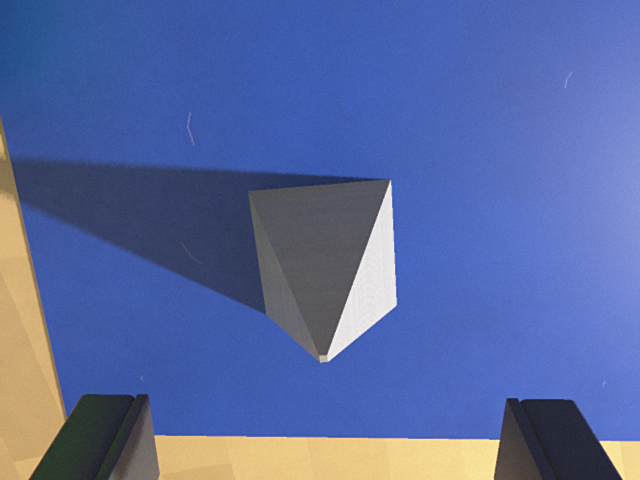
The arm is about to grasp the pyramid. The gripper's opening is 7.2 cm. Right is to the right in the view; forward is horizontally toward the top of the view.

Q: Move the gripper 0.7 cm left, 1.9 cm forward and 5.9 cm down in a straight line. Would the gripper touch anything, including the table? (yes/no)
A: no
